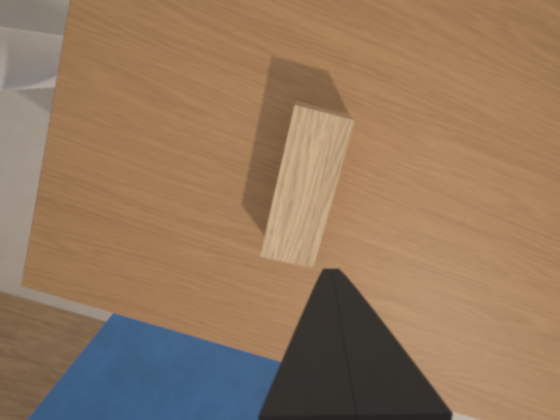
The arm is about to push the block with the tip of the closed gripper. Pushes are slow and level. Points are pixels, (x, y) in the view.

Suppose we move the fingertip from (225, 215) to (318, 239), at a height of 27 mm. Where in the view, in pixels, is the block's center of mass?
(304, 185)

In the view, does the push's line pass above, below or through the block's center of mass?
Below it

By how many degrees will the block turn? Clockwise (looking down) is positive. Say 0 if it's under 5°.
-37
